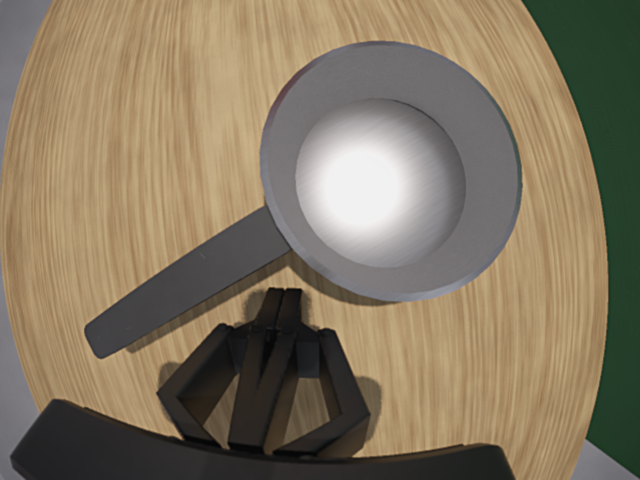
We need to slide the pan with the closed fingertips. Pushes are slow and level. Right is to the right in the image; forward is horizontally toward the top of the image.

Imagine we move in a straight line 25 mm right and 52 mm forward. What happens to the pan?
It slides, and turns clockwise by about 10° (seen from above).

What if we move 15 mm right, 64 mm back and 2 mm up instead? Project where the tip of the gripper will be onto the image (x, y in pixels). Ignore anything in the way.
(314, 412)

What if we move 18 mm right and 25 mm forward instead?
(319, 260)

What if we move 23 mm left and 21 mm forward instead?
(242, 266)

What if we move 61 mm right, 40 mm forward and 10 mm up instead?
(405, 229)

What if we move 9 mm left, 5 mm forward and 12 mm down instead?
(274, 293)
